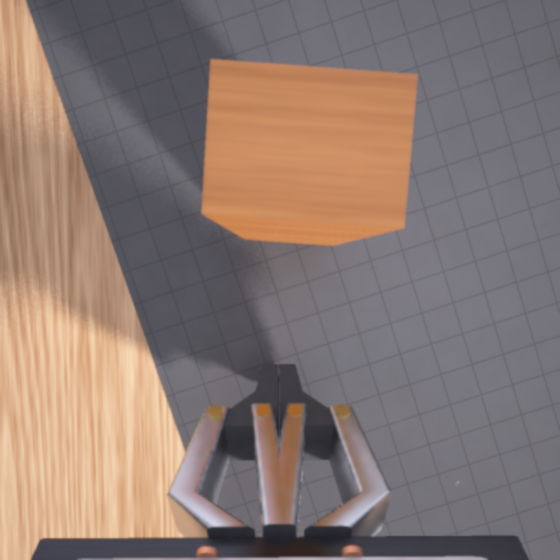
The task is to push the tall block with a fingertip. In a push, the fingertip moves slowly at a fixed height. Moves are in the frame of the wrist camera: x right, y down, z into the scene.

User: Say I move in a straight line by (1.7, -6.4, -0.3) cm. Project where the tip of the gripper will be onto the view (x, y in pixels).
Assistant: (324, 216)

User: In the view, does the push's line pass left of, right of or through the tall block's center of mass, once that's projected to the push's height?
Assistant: Right of it

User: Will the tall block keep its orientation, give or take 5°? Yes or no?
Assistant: No

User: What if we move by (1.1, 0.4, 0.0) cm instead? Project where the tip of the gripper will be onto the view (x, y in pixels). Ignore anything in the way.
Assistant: (306, 390)
